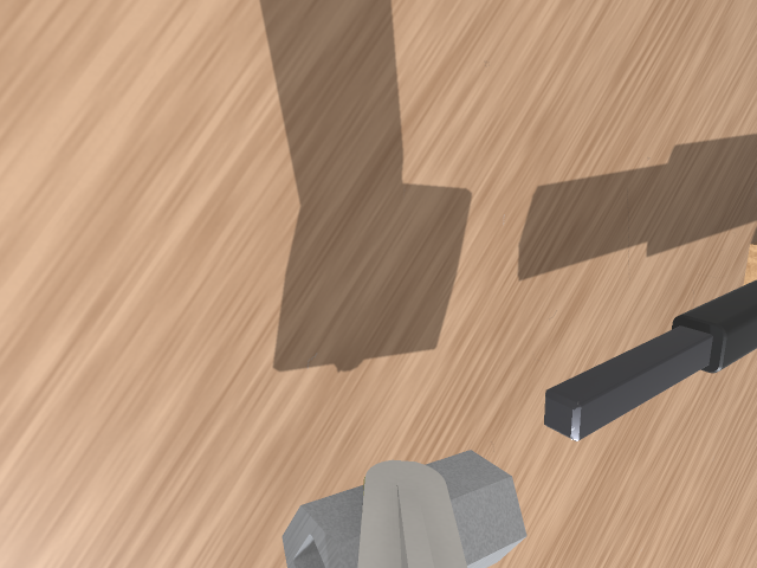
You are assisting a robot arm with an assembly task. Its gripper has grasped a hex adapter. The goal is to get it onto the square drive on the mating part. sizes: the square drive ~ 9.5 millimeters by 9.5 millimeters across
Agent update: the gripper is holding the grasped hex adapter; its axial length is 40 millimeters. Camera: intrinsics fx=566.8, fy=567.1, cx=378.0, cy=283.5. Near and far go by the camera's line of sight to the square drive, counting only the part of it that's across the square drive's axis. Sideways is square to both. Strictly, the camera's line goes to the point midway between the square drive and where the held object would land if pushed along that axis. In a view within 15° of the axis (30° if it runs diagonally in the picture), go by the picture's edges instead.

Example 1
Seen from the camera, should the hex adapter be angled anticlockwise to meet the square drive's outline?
Yes
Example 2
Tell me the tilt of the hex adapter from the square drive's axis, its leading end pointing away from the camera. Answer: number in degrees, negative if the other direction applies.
7
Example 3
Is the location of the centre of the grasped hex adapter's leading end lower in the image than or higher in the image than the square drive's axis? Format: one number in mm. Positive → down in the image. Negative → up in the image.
7.9
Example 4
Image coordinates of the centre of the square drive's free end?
[558, 417]
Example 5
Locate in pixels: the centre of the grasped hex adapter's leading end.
[485, 504]
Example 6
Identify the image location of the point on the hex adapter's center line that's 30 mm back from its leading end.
[362, 555]
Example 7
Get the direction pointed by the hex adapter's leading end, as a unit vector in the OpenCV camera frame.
[0.80, -0.06, 0.59]
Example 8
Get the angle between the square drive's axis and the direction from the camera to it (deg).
45°
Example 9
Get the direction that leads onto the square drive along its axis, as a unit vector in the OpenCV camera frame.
[0.81, -0.21, 0.55]
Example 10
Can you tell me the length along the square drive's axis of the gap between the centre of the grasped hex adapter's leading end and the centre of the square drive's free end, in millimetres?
26.1 mm
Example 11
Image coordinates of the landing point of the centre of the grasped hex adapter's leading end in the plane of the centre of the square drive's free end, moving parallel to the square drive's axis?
[567, 455]
